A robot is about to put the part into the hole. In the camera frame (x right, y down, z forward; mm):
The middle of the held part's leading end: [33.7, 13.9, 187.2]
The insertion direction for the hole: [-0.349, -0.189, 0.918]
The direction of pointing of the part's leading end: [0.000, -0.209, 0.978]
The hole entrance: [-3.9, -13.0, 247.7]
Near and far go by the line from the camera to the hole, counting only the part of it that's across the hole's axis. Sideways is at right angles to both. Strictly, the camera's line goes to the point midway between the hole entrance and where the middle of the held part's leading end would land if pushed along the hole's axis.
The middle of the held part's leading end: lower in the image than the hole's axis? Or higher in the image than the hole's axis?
lower
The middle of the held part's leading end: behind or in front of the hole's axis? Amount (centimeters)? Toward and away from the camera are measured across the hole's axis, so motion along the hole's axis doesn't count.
behind, 1.77 cm
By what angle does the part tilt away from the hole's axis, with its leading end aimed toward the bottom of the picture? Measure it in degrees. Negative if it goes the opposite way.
-9
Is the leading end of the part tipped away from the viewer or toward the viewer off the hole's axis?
away
